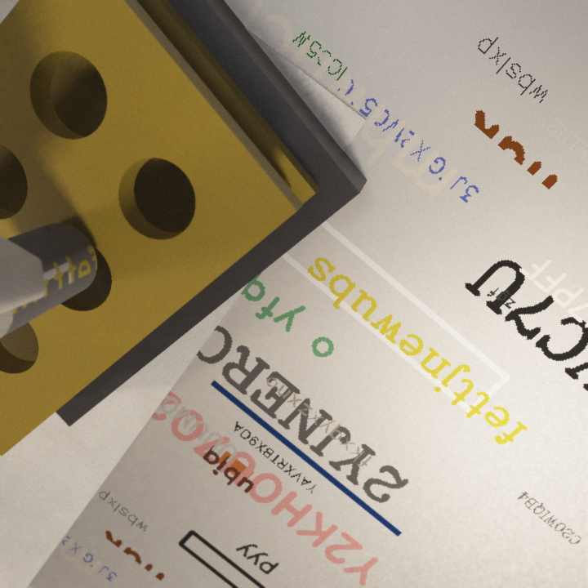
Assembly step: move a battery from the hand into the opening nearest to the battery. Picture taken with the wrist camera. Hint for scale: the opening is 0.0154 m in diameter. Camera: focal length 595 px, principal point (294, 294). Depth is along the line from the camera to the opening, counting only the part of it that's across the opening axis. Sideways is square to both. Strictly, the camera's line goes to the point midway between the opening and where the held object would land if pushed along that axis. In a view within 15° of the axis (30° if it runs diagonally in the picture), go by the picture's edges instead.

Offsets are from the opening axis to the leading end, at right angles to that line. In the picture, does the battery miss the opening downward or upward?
It misses upward in the picture.
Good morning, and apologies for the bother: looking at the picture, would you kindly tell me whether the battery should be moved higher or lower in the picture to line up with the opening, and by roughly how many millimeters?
Lower, by 3.9 mm
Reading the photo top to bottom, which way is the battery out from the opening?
Toward the top
